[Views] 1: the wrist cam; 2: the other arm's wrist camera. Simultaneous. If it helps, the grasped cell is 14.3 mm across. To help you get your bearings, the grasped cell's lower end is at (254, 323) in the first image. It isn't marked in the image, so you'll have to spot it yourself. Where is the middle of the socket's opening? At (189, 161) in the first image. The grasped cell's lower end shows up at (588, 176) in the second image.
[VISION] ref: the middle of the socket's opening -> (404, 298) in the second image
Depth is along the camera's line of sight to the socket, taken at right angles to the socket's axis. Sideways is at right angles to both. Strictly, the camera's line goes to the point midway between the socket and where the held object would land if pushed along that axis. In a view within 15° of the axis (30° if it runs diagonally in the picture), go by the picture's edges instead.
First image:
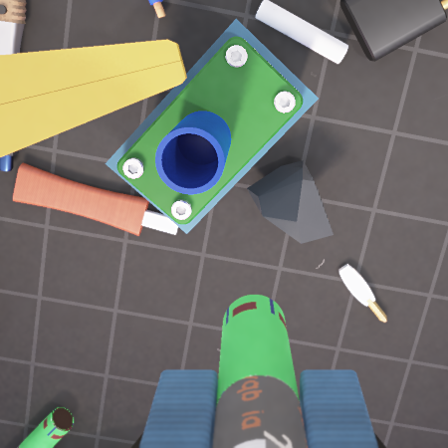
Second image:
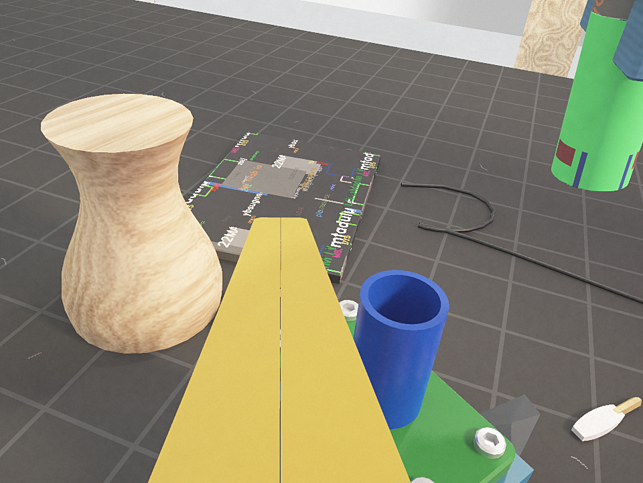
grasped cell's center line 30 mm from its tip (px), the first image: (258, 412)
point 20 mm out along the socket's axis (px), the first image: (177, 182)
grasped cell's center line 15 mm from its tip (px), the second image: (610, 103)
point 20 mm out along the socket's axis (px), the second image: (421, 217)
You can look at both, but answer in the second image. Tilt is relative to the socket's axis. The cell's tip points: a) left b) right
b
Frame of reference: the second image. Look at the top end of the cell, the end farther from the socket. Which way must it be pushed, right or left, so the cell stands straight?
Right
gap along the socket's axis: 24.9 mm
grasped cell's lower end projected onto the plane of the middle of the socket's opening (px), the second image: (548, 272)
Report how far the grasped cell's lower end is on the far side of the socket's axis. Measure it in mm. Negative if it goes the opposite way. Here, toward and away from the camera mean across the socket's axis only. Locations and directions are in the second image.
24.7
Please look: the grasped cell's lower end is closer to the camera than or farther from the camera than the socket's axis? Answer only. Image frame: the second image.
farther
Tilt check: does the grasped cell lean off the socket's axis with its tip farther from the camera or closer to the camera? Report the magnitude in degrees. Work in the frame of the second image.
closer, 1 degree
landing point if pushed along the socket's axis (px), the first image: (254, 272)
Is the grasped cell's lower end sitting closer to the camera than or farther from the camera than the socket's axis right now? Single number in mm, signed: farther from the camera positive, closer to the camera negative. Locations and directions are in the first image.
28.0
